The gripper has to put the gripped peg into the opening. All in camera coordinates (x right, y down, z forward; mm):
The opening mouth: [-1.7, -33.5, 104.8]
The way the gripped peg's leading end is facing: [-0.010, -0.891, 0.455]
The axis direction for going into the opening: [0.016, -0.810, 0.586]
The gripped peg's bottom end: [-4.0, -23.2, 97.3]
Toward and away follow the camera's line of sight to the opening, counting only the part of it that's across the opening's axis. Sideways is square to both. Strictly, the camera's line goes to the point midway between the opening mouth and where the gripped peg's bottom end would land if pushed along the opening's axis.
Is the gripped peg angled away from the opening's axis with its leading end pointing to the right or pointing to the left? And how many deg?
left, 2°
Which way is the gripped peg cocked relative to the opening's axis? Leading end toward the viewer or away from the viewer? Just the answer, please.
toward
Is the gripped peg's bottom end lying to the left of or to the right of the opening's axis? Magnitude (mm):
left, 2.1 mm
